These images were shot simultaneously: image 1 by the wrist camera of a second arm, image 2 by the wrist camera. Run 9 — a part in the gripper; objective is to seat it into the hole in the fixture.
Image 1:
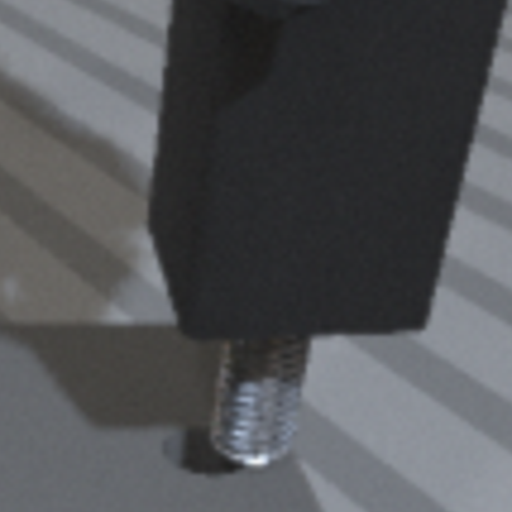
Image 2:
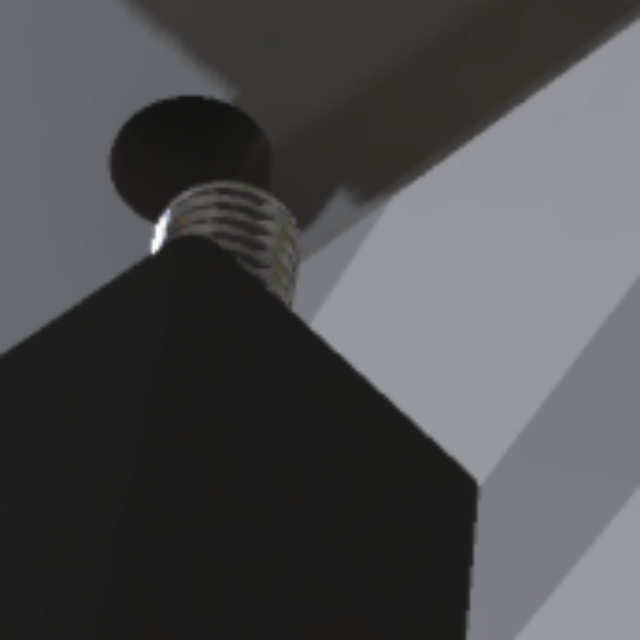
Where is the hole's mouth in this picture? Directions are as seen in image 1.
(206, 451)
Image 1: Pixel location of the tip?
(250, 440)
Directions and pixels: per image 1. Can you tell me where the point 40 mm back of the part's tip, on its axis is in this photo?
(307, 112)
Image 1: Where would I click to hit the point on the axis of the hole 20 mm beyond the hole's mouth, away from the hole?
(229, 297)
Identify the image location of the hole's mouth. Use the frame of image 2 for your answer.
(191, 165)
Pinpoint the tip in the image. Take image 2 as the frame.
(229, 234)
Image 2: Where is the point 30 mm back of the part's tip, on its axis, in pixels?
(171, 546)
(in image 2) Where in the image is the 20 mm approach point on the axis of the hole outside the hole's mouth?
(181, 346)
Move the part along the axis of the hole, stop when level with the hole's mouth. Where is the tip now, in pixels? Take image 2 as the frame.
(230, 218)
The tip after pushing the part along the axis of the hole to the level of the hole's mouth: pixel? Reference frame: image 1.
(248, 454)
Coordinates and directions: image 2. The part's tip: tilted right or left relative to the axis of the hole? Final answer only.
right
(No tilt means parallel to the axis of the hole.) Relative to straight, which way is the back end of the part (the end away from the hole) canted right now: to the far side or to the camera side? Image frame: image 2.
Far side
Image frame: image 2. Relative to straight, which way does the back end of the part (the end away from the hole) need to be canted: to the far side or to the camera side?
Camera side
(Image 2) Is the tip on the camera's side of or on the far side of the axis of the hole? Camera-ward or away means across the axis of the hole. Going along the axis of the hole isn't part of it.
far side
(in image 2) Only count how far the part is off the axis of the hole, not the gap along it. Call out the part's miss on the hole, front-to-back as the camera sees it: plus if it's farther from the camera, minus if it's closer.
+4 mm
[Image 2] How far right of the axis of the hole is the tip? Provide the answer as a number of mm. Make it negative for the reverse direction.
+3
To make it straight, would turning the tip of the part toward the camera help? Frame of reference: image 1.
Yes
